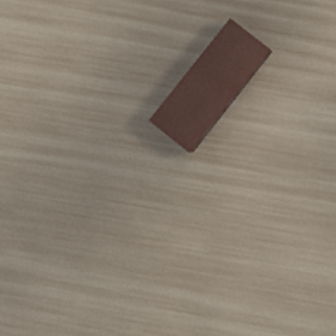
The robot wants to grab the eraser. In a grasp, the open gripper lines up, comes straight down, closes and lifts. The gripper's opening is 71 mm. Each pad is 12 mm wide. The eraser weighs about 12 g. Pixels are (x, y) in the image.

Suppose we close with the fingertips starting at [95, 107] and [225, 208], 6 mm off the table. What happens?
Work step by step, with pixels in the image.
Way in: clear.
Between the pads: nothing. They close 4 mm to the side of it.
Answer: The fingers miss it, and close on air.
